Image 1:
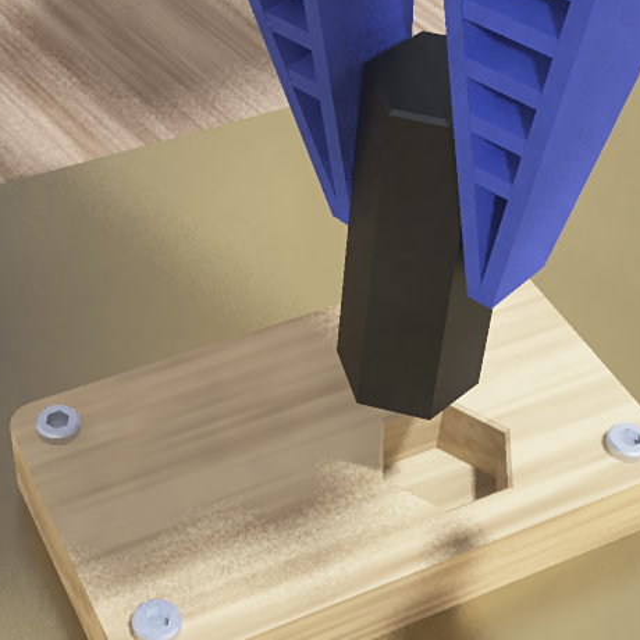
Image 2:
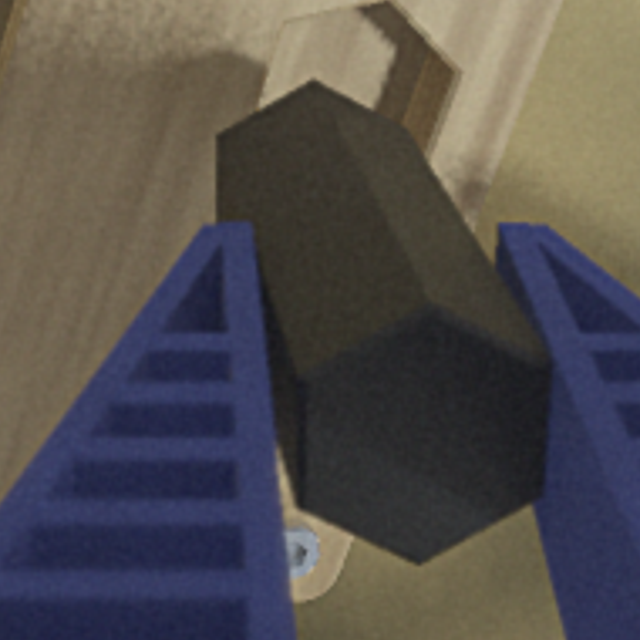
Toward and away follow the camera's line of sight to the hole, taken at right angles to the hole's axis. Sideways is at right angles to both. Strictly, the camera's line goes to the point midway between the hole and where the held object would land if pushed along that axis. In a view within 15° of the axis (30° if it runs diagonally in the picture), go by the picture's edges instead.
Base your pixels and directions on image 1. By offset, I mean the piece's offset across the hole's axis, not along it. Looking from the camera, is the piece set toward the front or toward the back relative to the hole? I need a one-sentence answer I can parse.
It is set toward the back.

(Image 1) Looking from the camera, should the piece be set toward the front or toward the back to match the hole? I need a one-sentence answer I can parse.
It should be set toward the front.

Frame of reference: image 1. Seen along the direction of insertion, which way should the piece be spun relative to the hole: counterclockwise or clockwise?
It should be spun clockwise.

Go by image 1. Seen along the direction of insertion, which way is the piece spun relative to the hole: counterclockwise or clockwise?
It's spun counterclockwise.

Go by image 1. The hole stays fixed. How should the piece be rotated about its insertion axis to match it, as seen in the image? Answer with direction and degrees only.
clockwise 18.0 degrees

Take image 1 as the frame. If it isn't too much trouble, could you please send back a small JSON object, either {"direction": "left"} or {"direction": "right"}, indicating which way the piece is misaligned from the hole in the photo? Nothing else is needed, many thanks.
{"direction": "left"}
